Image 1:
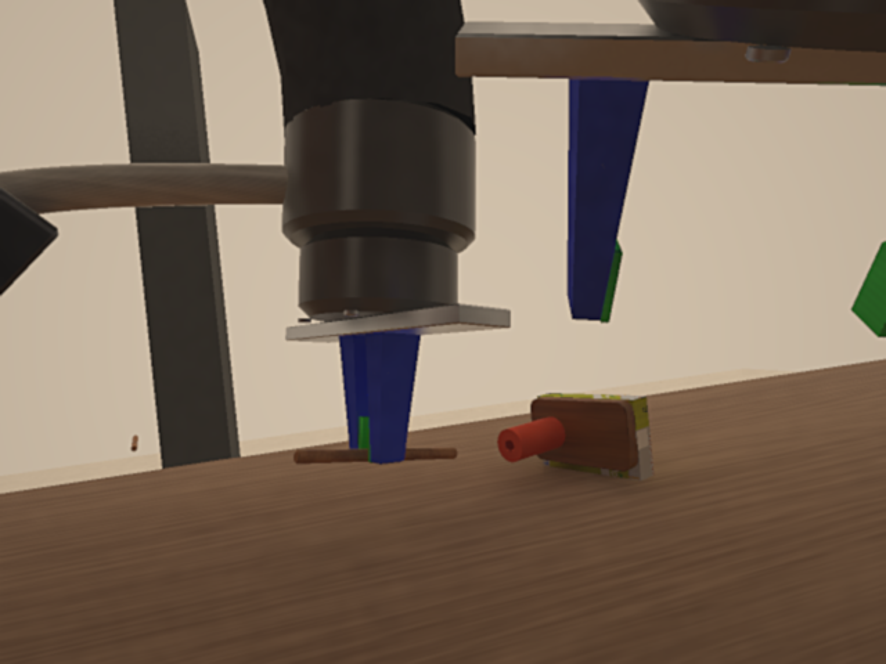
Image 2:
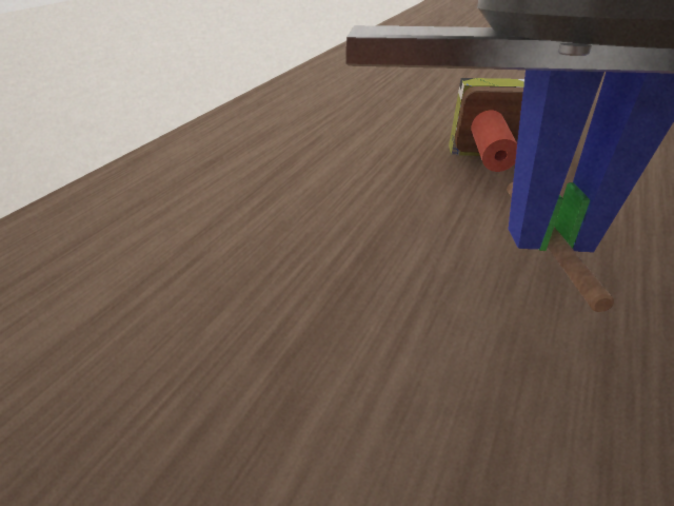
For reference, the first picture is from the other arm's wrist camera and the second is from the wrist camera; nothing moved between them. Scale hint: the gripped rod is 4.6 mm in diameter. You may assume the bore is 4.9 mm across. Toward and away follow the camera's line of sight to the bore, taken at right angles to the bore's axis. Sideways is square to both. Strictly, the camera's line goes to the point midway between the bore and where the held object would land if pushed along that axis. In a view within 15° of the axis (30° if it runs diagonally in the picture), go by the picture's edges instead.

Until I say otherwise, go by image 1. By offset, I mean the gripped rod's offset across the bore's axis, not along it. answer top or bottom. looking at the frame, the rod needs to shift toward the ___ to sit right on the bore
bottom

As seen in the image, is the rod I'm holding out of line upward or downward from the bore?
upward

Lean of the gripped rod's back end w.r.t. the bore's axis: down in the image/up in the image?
up

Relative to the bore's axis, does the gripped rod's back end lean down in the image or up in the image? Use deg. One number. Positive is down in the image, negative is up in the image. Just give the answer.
-11

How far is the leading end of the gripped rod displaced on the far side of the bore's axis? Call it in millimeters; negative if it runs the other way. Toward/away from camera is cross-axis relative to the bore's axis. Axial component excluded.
2

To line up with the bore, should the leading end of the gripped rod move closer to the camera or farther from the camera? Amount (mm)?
2 mm closer
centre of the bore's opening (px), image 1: [509, 445]
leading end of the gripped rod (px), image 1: [454, 453]
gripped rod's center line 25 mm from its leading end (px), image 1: [405, 454]
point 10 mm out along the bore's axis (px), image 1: [493, 450]
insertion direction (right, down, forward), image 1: [0.76, -0.08, 0.65]
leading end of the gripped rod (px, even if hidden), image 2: [513, 187]
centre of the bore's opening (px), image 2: [500, 155]
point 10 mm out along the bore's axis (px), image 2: [506, 167]
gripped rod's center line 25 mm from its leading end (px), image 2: [535, 216]
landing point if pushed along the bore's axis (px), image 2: [496, 149]
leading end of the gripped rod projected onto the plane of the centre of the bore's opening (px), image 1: [504, 438]

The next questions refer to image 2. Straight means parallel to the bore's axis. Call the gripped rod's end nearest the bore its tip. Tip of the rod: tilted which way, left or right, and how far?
6° to the left

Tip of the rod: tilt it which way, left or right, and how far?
6° to the right
